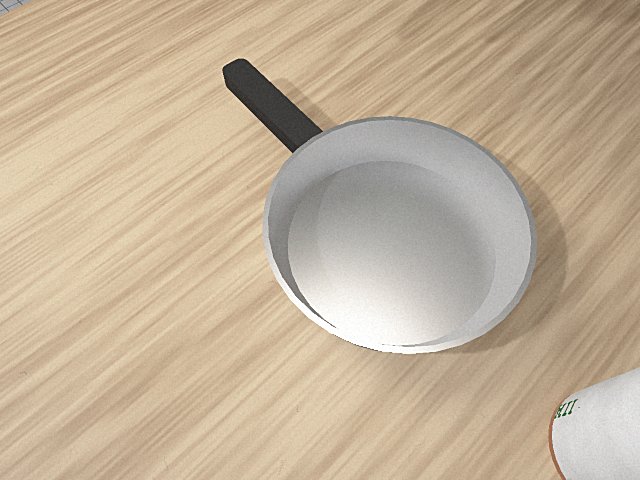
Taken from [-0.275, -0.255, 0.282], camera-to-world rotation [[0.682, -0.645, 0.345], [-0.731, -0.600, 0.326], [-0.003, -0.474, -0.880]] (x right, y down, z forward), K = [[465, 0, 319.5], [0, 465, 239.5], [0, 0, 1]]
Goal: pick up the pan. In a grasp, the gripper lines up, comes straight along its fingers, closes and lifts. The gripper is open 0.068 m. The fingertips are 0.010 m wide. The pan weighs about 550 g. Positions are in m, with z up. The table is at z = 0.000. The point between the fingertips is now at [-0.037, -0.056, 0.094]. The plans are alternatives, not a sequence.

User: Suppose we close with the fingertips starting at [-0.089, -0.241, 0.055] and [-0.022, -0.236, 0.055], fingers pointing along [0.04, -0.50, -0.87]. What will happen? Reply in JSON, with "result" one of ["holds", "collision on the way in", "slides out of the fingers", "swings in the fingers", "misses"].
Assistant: {"result": "misses"}

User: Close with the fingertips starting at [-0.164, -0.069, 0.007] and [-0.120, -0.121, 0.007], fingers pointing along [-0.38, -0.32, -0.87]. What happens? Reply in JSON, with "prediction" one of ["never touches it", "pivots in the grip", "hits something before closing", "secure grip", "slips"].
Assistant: {"prediction": "hits something before closing"}
